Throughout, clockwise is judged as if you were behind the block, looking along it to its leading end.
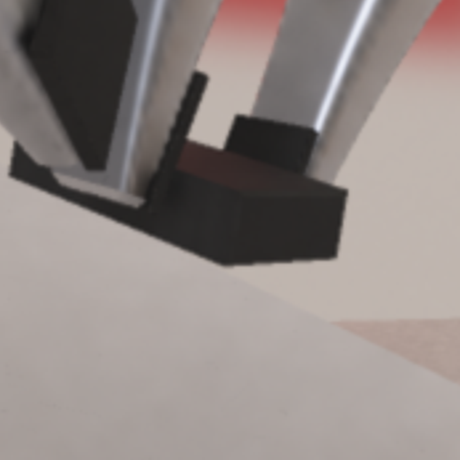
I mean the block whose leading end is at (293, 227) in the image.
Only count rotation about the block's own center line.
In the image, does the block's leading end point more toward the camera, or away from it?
toward
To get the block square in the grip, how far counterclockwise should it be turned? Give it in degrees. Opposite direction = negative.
+17
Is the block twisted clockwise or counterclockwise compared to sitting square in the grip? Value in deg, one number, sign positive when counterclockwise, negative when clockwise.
-17
